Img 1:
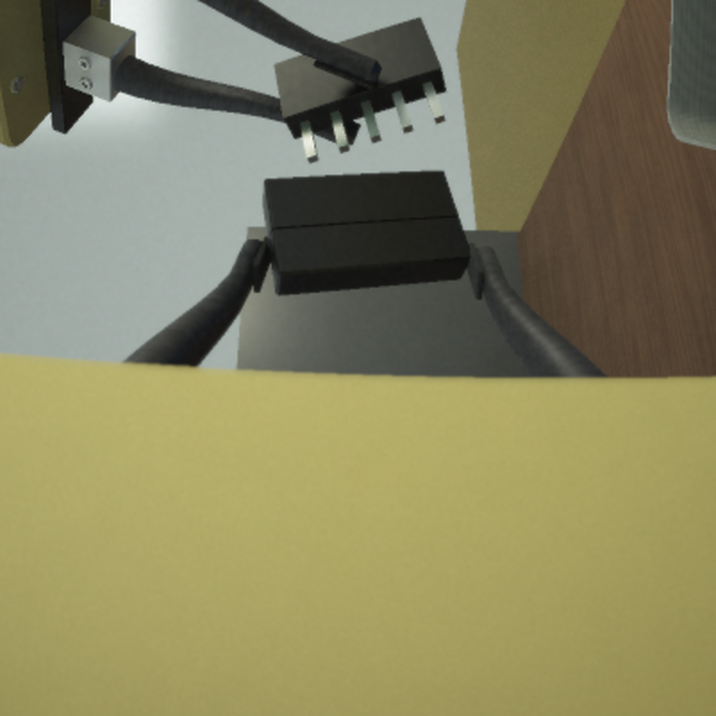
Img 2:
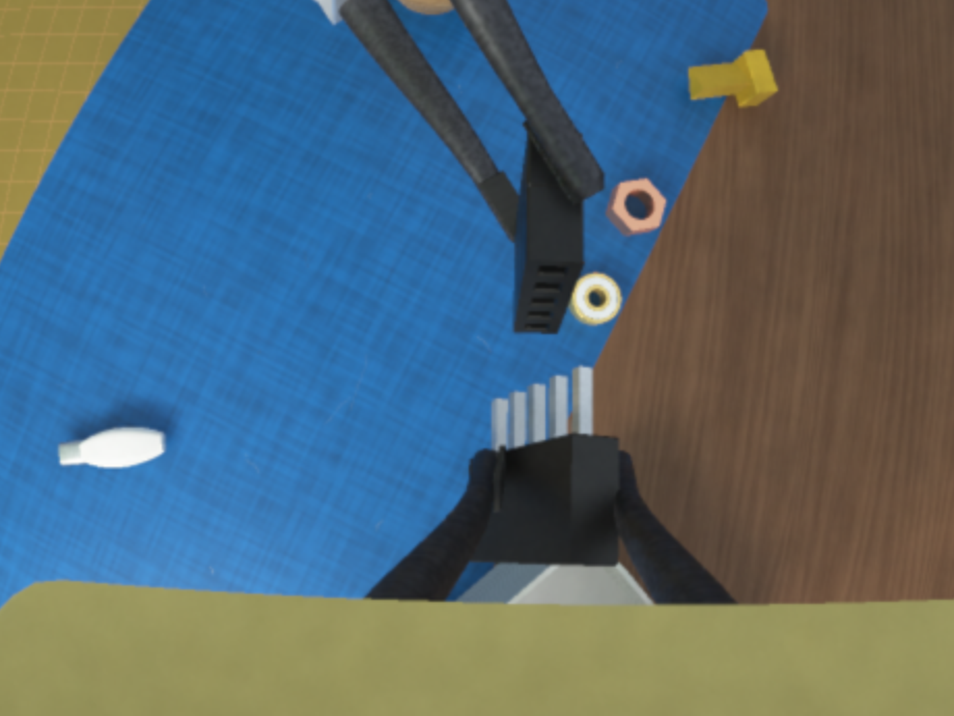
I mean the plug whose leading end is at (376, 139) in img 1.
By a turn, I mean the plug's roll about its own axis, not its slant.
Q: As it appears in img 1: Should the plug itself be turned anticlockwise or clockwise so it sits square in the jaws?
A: Clockwise

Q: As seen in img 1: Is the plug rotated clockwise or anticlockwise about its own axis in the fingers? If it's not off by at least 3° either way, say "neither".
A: Anticlockwise

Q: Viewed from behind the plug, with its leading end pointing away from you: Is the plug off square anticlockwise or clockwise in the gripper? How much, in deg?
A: Clockwise, 29°

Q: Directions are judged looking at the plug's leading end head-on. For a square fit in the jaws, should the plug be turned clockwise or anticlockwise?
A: Clockwise
